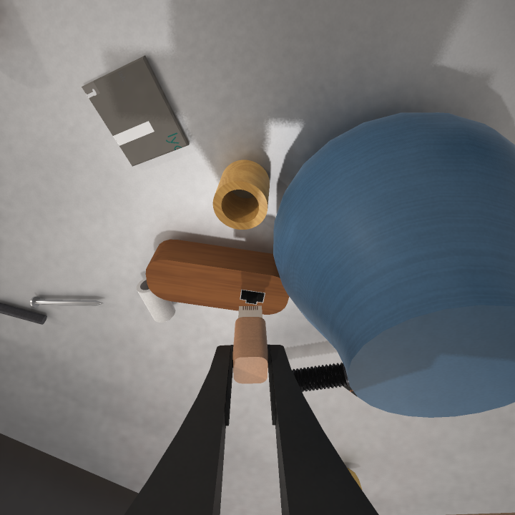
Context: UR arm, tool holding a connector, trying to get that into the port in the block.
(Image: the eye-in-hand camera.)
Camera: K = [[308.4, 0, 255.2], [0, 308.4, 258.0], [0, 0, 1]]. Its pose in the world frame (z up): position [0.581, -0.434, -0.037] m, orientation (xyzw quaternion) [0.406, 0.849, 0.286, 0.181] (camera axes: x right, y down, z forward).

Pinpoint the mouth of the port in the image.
(252, 296)
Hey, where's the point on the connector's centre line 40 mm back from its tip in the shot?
(250, 366)
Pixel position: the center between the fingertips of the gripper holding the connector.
(250, 348)
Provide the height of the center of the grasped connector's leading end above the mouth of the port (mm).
10.7 mm
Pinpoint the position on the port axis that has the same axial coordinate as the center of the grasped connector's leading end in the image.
(250, 311)
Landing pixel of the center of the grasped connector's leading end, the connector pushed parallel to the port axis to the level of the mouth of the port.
(252, 296)
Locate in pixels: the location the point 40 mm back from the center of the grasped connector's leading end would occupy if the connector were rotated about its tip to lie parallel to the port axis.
(241, 385)
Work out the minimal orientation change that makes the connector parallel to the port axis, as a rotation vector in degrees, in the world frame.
[-6, 16, 0]
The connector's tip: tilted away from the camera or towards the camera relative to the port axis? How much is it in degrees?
away, 17 degrees
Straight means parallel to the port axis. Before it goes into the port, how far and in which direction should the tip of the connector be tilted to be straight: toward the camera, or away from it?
17° toward the camera
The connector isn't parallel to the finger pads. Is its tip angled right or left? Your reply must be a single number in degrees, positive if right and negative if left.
0
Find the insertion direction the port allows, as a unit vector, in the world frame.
[0.00, 0.00, -1.00]
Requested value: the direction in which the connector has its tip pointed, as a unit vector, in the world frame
[0.28, 0.10, -0.96]
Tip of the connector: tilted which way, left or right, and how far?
4° to the left
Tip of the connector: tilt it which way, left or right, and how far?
4° to the right
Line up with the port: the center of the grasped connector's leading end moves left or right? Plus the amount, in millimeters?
right, 0.2 mm
